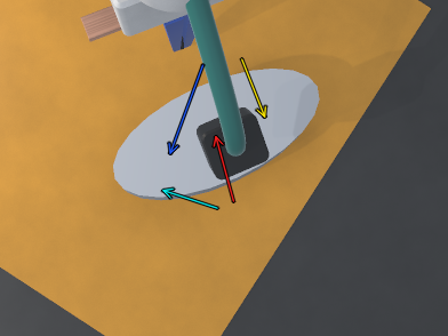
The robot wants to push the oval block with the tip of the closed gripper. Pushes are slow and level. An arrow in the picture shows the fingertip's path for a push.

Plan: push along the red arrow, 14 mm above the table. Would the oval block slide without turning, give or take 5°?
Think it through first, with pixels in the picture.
The push goes from (233, 201) to (215, 136).
In the picture, it goes mostly up.
The center of mass is at (215, 136).
The push's line passes through the center of mass.
Pushing up, through the center of mass, slides it with almost no turn.
Answer: Yes.
